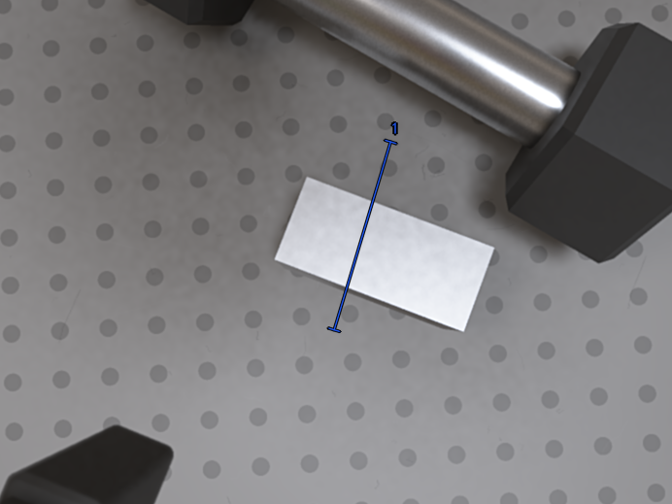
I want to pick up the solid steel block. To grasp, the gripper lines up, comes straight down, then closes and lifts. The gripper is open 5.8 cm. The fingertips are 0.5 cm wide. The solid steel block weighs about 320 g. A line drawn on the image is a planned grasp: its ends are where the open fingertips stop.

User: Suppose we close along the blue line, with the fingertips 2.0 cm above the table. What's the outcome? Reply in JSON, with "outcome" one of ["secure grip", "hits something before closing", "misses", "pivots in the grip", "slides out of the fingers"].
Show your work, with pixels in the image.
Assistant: Open fingertips: (334, 329) and (390, 141)
Way in: clear.
The fingers overlap it by 1.1 cm from their tips.
Width at the pads: 2.4 cm
Once gripped, the pads press on it about 5° from head-on.
Weight: about 320 g
Center of mass: (380, 259), 0.7 cm horizontally from the middle of where it's gripped
The pads can hold that.
Answer: {"outcome": "secure grip"}
